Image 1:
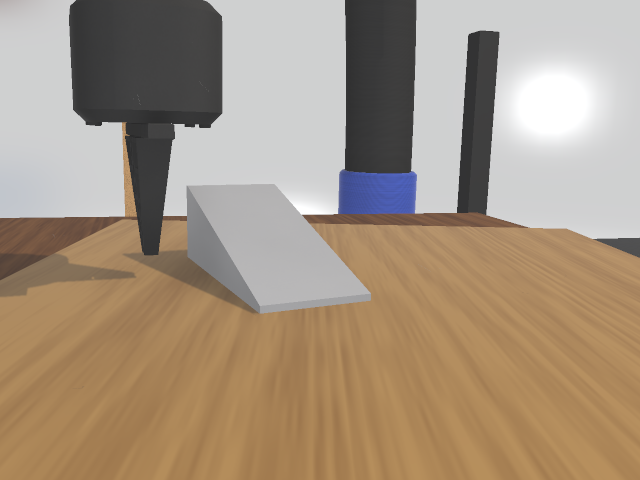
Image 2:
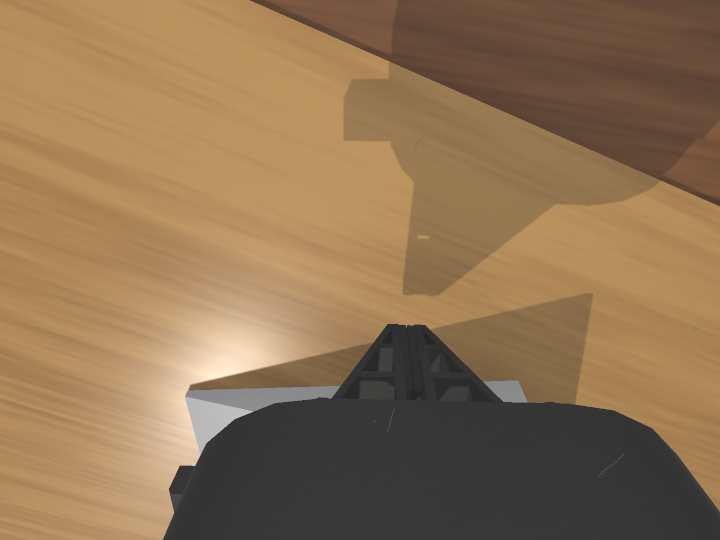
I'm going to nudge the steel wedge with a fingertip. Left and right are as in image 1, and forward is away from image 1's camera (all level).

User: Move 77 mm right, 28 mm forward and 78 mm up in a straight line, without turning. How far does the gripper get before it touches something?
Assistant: All the way
